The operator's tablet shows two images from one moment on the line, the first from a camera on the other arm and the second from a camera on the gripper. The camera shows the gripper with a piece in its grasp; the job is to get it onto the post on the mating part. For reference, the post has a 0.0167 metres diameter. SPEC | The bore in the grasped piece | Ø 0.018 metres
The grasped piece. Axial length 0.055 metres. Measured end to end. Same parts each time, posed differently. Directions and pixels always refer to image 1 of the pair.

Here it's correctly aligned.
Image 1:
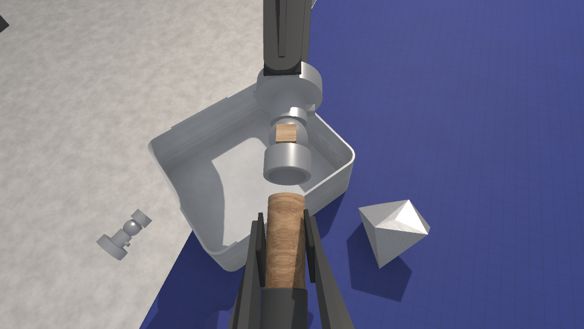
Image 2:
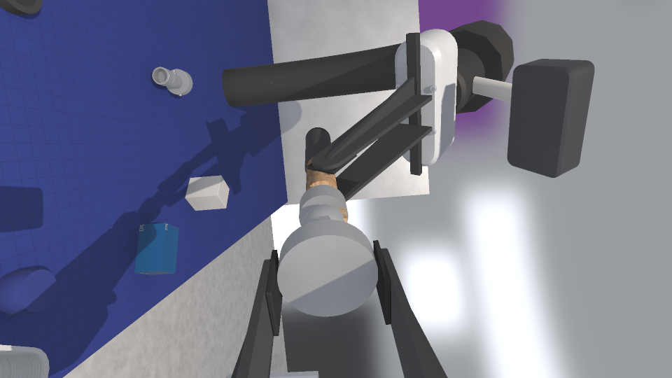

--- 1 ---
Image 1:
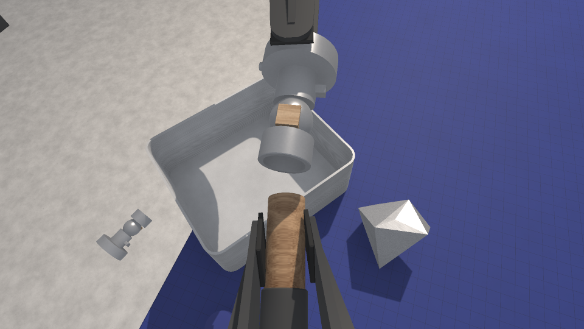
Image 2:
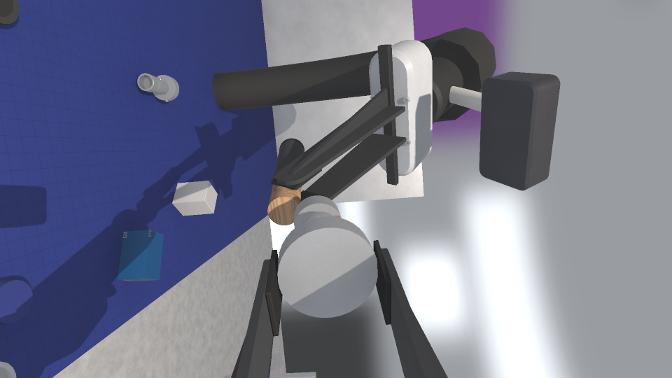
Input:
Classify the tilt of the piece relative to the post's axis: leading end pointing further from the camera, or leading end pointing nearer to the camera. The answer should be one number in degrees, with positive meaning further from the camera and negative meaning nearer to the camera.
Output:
5

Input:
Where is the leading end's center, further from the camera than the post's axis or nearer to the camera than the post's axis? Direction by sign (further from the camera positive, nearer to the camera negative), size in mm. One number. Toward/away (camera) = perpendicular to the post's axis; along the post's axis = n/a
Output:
-16.8

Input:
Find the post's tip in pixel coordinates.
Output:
[286, 198]

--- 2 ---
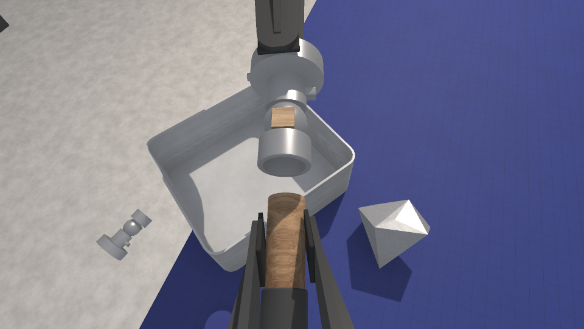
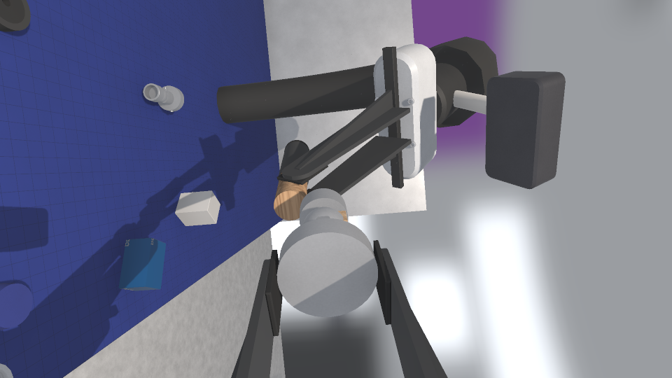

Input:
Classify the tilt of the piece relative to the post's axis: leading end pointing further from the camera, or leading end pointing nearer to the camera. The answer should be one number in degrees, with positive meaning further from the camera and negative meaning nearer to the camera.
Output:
0

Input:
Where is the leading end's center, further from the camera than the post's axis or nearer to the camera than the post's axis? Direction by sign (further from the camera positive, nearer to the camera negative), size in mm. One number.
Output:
-16.6

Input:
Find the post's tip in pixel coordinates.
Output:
[286, 198]

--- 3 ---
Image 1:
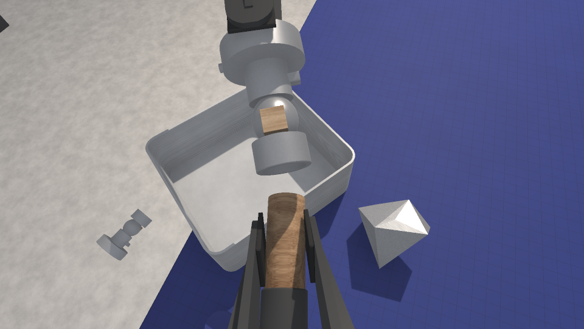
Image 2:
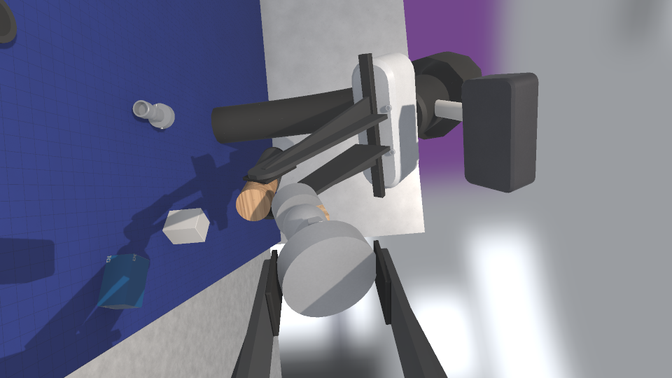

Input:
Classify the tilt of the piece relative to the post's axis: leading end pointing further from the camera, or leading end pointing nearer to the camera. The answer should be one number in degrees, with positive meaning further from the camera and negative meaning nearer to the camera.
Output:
14

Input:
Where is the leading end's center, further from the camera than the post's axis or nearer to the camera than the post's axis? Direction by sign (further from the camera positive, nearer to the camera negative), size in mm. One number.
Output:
-20.8

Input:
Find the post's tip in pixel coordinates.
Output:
[286, 198]
